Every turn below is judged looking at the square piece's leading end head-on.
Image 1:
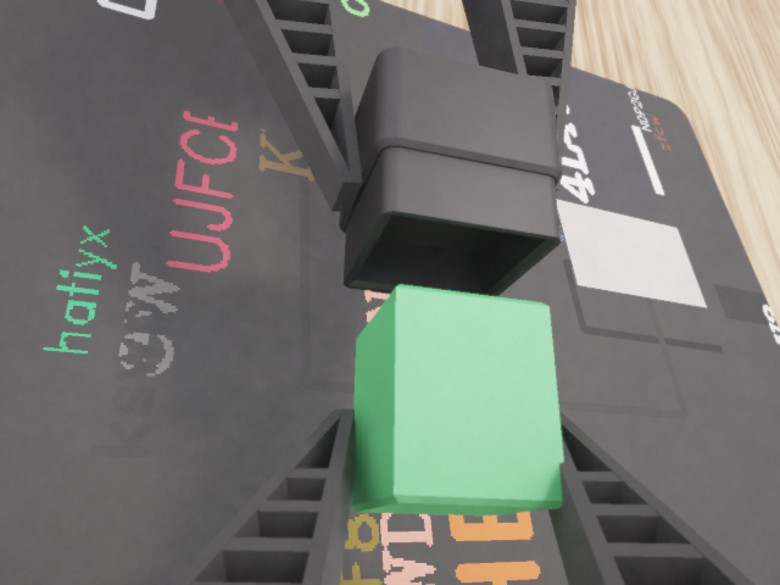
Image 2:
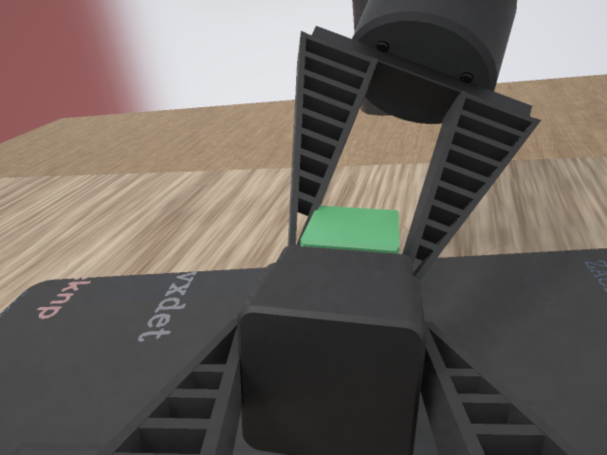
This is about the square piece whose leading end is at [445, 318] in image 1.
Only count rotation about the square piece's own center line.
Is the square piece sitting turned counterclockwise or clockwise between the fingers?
counterclockwise

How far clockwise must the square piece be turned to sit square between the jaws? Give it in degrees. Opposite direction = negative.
18.6

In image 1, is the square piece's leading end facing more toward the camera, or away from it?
away
